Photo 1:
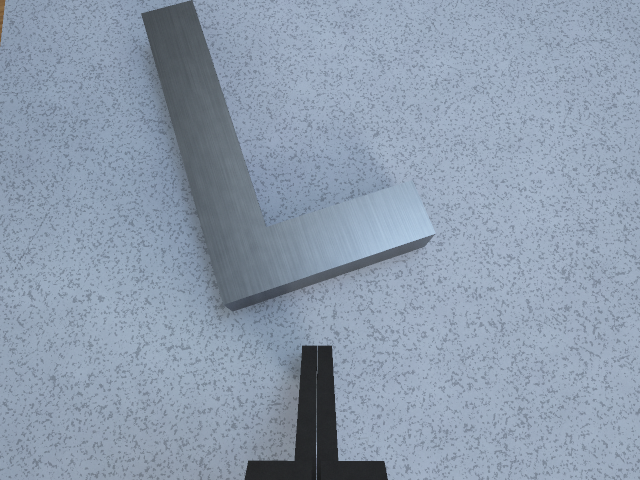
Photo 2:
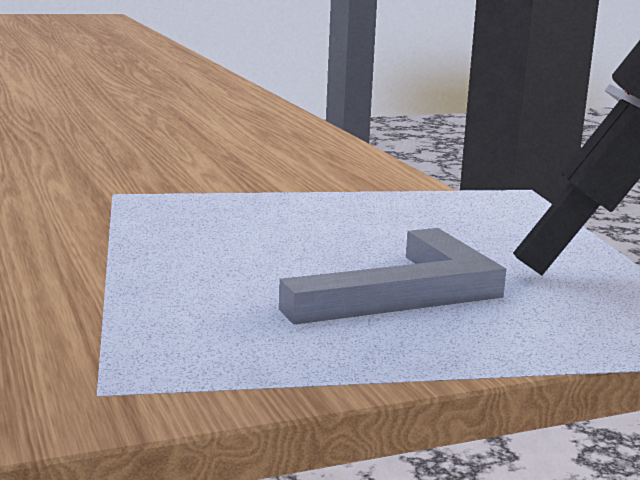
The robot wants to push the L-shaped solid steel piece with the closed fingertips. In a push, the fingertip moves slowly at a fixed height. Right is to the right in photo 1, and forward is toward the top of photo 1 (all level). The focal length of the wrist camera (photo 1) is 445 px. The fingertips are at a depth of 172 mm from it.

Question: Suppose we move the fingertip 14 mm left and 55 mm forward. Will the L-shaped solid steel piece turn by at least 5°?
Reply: No.

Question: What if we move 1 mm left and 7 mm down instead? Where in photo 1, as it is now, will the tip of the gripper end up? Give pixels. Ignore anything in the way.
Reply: [313, 370]
